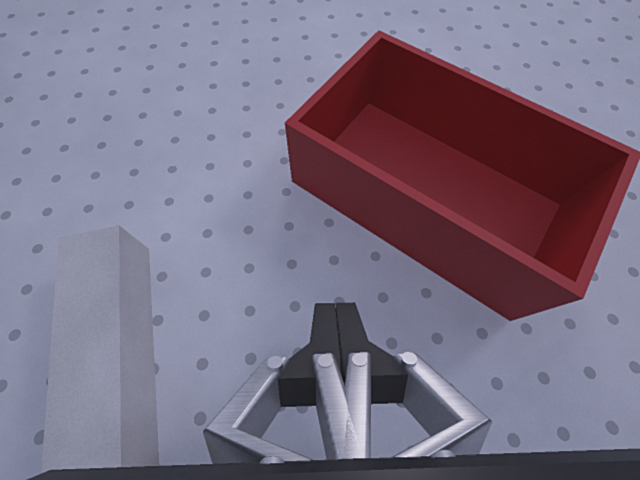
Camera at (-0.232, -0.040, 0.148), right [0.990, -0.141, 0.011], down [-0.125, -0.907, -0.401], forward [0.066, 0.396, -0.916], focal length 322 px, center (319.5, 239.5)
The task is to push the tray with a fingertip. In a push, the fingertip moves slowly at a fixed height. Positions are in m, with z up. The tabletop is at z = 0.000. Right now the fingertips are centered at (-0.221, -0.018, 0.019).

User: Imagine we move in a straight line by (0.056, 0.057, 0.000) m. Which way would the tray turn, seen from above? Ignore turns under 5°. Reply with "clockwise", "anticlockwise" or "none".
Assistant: none

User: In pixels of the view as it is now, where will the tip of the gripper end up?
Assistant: (431, 179)

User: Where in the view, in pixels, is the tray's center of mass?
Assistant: (437, 175)
